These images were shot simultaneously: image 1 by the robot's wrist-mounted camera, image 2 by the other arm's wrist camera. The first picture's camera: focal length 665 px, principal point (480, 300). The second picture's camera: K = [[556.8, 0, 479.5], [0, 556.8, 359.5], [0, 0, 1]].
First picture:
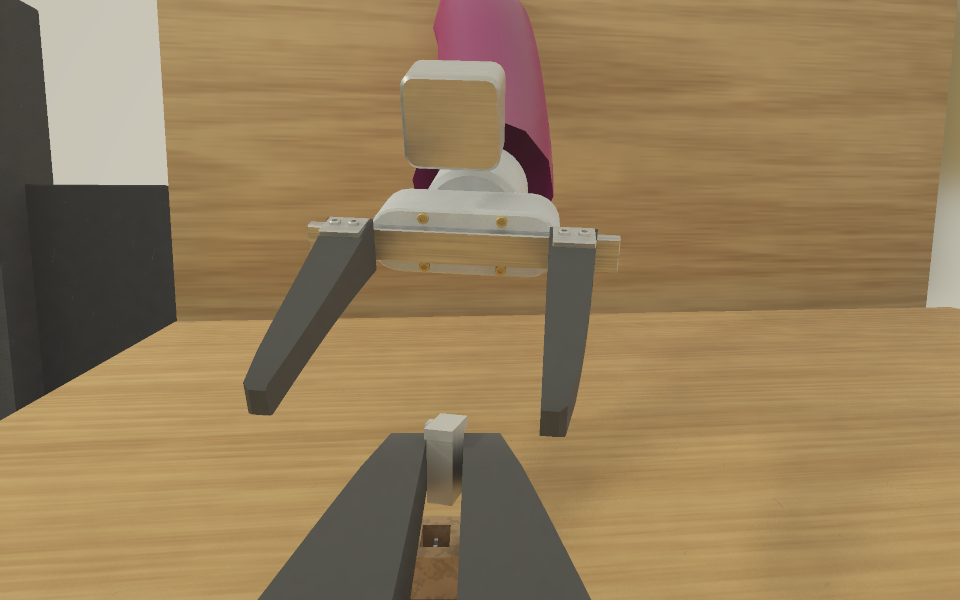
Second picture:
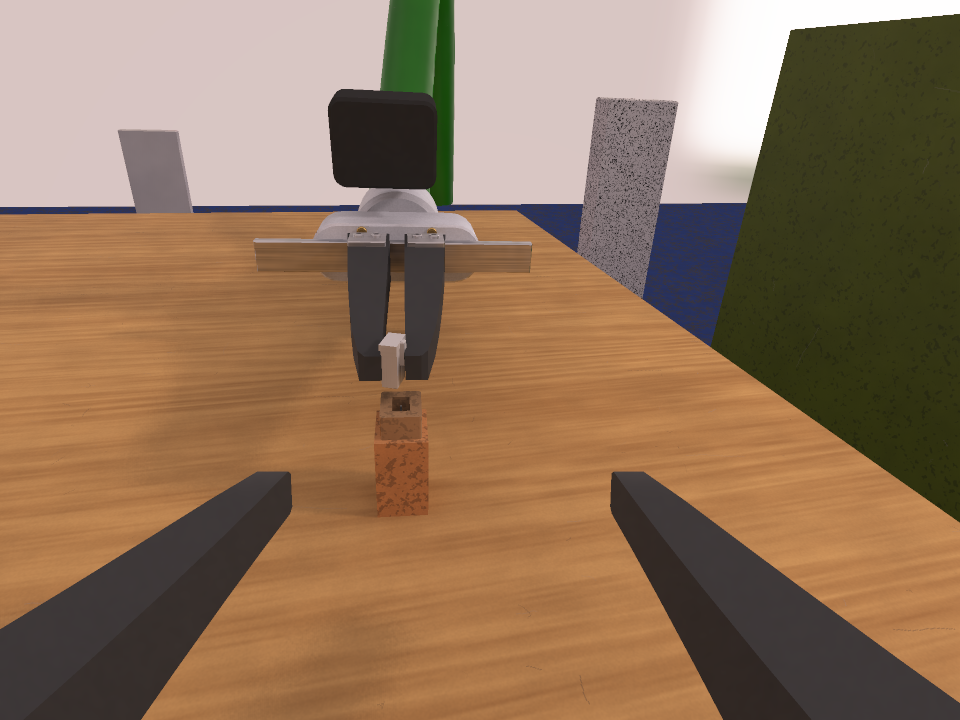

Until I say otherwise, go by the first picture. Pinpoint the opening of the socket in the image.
(435, 535)

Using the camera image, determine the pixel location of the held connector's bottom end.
(446, 496)

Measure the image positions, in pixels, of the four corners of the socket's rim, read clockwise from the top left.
(422, 524), (450, 524), (449, 546), (419, 546)

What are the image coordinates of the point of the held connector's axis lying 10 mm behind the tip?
(446, 446)

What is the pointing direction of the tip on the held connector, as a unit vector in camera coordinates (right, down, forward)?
[0.00, 0.99, 0.15]

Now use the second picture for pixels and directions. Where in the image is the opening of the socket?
(400, 403)

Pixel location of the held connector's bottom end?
(393, 382)

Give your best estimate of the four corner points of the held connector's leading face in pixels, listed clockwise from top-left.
(389, 375), (404, 377), (397, 389), (381, 387)

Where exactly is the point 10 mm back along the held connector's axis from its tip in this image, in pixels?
(392, 354)

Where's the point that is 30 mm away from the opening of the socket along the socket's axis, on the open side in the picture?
(398, 317)

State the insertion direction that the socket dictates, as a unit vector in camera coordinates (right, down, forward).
[-0.04, 0.89, 0.45]

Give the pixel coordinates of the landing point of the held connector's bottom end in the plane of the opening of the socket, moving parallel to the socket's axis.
(394, 404)

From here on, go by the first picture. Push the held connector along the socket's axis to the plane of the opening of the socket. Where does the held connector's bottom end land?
(446, 534)

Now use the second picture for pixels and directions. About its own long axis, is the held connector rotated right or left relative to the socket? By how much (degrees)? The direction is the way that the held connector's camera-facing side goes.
Left, 16°

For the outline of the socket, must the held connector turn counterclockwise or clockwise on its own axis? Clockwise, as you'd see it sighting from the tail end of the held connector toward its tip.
Counterclockwise

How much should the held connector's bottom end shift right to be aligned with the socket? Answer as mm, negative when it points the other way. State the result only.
+2.1

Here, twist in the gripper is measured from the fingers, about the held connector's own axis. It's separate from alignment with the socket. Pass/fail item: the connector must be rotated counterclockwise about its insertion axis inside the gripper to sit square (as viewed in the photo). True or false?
True

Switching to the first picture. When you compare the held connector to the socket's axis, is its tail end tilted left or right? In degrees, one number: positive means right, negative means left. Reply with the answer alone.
0

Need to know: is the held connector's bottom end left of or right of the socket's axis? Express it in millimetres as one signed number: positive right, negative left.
+2.1

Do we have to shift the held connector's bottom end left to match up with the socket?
Yes
